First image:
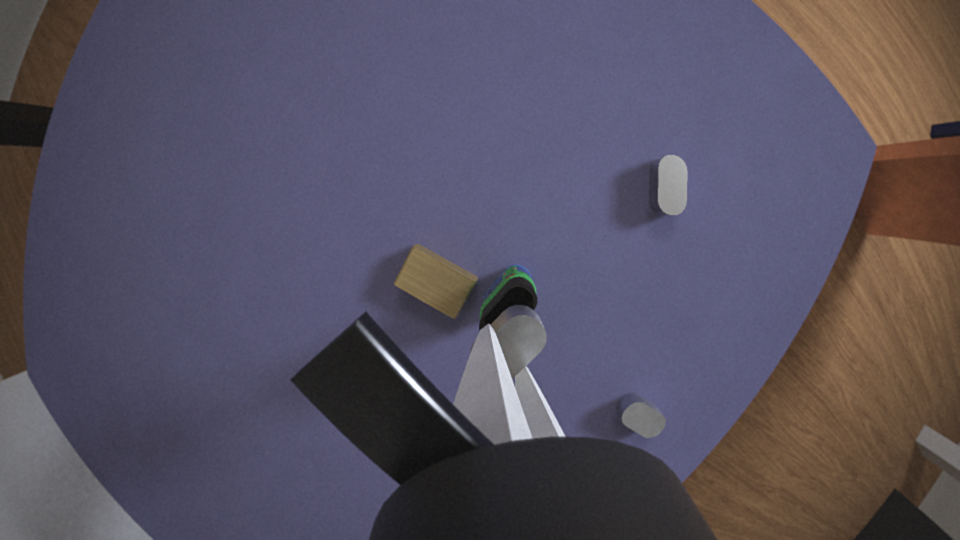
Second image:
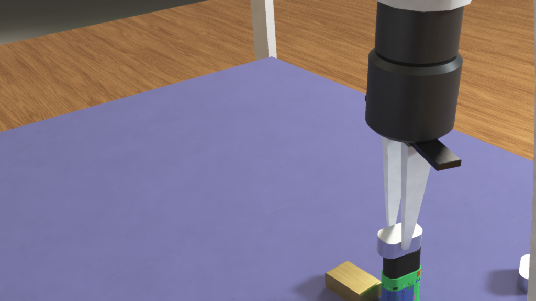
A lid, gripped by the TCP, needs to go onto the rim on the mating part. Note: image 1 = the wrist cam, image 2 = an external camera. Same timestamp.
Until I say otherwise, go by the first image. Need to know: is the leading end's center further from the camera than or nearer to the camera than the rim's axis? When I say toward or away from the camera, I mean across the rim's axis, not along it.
Further

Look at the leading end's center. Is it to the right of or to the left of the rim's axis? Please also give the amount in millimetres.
Left, 1 mm

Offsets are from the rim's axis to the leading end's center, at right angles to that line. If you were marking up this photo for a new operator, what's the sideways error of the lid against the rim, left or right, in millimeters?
Left, 1 mm

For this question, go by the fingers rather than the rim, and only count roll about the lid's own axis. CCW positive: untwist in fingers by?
-8°

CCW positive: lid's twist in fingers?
+8°

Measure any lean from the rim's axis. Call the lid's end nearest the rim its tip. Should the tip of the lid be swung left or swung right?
It should be swung right.

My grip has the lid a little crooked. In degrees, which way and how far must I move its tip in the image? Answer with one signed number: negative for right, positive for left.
-3°

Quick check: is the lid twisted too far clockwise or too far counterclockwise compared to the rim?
clockwise

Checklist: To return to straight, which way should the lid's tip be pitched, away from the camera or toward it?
The tip should be pitched 3° away from the camera.
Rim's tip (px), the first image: (508, 313)
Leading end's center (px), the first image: (505, 339)
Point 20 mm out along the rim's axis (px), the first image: (508, 324)
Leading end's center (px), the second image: (398, 247)
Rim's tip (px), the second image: (401, 250)
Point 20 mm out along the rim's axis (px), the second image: (402, 232)
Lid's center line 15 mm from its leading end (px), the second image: (399, 234)
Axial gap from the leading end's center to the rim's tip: 10 mm
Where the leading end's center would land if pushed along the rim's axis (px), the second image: (398, 256)
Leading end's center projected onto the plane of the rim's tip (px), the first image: (505, 333)
